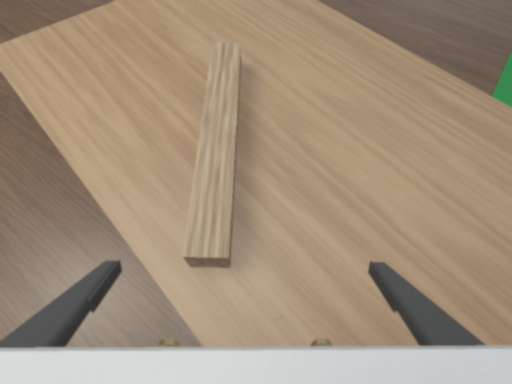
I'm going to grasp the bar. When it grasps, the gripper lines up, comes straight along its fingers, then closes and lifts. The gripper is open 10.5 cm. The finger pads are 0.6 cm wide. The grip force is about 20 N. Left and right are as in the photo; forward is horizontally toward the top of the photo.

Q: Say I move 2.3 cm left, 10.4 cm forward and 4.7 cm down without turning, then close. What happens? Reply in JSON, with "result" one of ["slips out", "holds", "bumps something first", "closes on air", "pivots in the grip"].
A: {"result": "slips out"}

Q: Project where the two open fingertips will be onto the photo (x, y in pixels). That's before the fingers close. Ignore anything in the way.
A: (148, 141) and (286, 144)

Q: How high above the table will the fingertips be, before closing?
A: 2.7 cm
